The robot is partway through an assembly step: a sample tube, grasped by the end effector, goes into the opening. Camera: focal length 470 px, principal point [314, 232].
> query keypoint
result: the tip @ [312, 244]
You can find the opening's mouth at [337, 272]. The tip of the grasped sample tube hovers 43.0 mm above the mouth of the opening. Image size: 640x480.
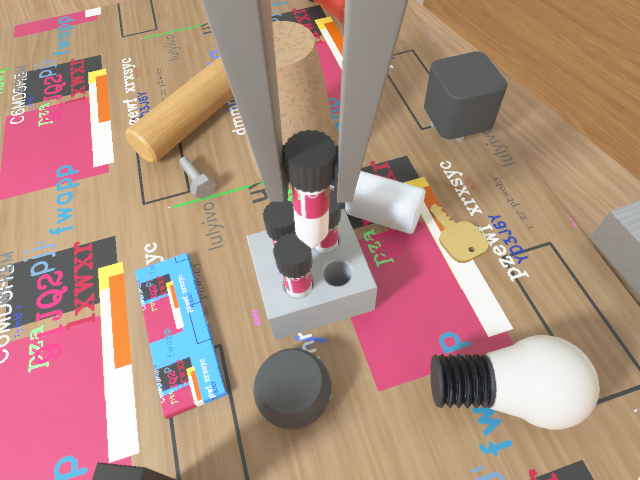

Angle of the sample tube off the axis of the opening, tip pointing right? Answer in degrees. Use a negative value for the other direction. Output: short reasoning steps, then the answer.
Tip at [312, 244]
50 mm back along its center line: [310, 176]
If it were straight, that would be at [304, 173]
The difference has a component of 6.2 px right
At about 2.65 px/mm, that's 6.2 / 2.65 = 2.3 mm
Its top leans asin(2.3 / 50) = 3° that way, so its tip points left
=> -3
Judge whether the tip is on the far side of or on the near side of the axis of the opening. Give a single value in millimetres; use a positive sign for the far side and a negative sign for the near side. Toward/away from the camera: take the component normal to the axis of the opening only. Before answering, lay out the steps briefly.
Tip at [312, 244], opening at [337, 272]
Gap along the axis ≈ 43.0 mm
Pushed straight in, it lands at [317, 286]
Its miss has a component of 12.9 px to the near side
Scale that way ≈ 1.62 px/mm
Offset = 12.9 / 1.62 = 8.0 mm
=> -8.0
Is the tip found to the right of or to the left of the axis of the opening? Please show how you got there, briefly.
Tip at [312, 244], opening at [337, 272]
Gap along the axis ≈ 43.0 mm
Pushed straight in, it lands at [317, 286]
Its miss has a component of 21.3 px left
Scale that way ≈ 1.83 px/mm
Offset = 21.3 / 1.83 = 11.6 mm
=> Left
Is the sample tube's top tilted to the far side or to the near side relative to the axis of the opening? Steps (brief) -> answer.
Tip at [312, 244]
50 mm back along its center line: [310, 176]
If it were straight, that would be at [304, 173]
The difference has a component of 3.0 px to the near side
At about 2.01 px/mm, that's 3.0 / 2.01 = 1.5 mm
Its top leans asin(1.5 / 50) = 2° that way, so its tip points to the far side
=> Near side
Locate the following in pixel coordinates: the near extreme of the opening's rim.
[338, 285]
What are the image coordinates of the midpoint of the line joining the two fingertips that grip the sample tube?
[311, 192]
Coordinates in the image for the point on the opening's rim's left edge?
[323, 273]
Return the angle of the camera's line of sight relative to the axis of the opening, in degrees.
29
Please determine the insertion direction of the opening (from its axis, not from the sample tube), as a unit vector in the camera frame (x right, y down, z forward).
[0.06, 0.56, 0.83]
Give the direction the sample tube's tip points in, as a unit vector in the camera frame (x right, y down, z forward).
[0.01, 0.53, 0.85]
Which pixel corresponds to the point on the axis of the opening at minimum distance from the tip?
[336, 228]
